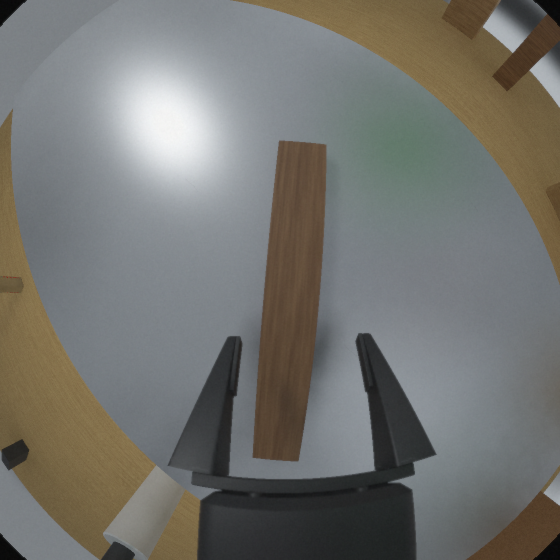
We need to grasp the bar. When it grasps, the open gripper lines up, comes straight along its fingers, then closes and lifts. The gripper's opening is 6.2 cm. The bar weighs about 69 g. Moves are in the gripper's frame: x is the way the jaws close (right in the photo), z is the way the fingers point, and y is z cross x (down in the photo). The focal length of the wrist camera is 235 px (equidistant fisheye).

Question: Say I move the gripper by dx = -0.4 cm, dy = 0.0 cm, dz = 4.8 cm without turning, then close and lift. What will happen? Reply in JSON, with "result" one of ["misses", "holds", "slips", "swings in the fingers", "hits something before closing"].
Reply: {"result": "holds"}
